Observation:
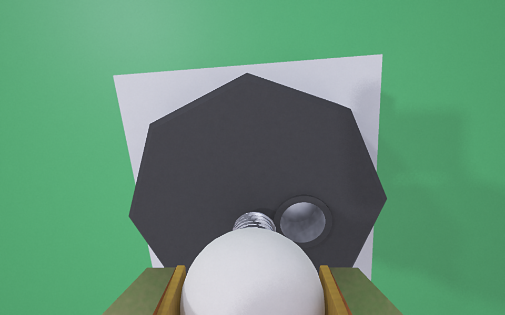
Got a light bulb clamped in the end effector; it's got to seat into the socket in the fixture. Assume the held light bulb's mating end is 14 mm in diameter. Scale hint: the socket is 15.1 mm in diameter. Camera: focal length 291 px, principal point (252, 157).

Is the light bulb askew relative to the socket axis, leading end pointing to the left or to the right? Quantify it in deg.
Right, 0.2 degrees
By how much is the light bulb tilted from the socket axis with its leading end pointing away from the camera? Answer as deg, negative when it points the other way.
4.1
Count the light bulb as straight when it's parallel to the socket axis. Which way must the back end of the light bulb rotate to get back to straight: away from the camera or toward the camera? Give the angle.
Away from the camera, 4.1°
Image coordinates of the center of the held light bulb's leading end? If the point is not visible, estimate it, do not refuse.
(254, 230)
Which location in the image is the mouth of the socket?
(302, 222)
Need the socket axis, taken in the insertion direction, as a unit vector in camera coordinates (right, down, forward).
[0.00, -0.29, 0.96]
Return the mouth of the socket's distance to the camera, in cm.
10.1 cm
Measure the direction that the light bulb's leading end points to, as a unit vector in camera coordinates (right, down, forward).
[0.02, -0.22, 0.97]
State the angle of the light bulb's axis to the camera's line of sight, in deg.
27.0 degrees
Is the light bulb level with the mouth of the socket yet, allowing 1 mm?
No
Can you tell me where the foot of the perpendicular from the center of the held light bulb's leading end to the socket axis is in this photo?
(305, 230)
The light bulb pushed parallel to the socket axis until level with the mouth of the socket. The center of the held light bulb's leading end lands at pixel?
(254, 223)
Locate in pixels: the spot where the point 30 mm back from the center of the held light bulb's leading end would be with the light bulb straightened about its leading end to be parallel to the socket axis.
(254, 302)
